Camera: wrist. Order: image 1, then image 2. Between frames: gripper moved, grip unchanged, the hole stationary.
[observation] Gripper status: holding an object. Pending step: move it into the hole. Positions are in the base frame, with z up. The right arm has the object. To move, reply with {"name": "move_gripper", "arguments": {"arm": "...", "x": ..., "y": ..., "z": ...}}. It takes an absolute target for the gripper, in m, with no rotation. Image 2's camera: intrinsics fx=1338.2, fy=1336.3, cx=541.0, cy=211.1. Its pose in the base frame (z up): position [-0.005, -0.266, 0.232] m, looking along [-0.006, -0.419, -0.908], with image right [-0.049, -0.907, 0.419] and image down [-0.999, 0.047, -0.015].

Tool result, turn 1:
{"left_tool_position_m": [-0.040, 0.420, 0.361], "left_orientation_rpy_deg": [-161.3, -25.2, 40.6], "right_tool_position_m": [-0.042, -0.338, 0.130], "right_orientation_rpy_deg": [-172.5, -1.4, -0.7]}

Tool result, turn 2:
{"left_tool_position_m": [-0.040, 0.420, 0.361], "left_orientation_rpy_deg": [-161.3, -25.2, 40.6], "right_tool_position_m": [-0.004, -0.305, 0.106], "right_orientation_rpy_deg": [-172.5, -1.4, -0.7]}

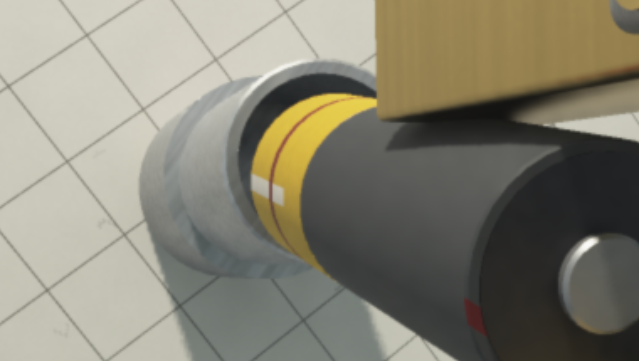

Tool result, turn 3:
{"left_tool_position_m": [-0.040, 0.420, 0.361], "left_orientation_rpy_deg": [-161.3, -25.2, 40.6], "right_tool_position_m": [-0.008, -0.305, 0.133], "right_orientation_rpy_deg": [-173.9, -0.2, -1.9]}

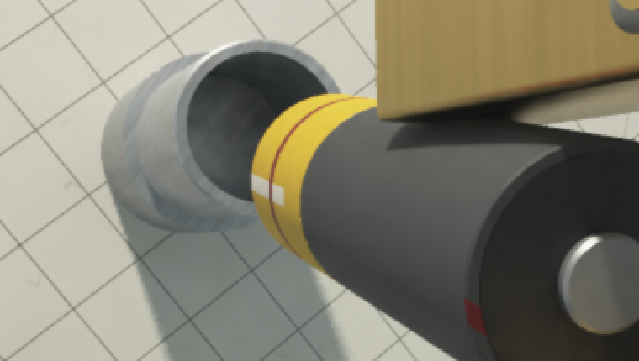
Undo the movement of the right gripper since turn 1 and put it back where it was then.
{"name": "move_gripper", "arguments": {"arm": "right", "x": -0.042, "y": -0.338, "z": 0.130}}
